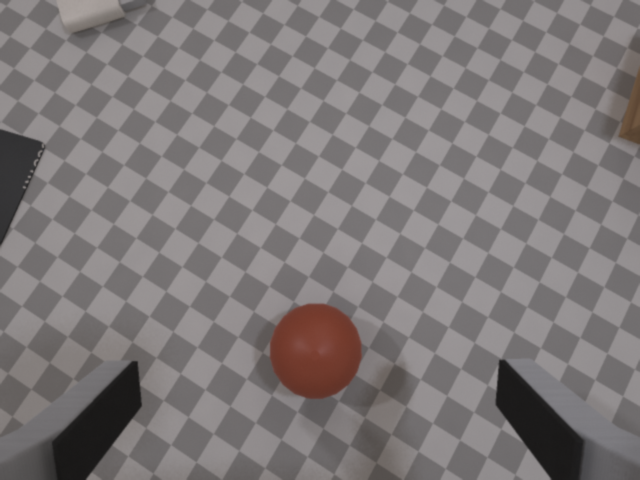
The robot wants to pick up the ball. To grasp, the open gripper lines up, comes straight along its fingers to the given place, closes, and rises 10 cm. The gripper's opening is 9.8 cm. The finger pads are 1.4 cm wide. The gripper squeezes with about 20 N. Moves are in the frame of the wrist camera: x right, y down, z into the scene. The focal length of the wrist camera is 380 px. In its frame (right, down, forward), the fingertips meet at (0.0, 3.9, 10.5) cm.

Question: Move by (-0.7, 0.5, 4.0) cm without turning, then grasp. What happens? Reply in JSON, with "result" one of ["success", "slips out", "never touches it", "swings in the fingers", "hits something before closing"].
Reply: {"result": "success"}

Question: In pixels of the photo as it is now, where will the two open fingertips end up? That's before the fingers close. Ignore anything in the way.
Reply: (170, 356) and (428, 355)

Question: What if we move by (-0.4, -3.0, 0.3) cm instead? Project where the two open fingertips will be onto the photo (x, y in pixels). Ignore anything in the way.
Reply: (130, 274) and (477, 273)

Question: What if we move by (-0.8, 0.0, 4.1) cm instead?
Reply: (168, 344) and (425, 342)

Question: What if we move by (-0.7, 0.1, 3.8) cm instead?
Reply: (168, 347) and (430, 346)
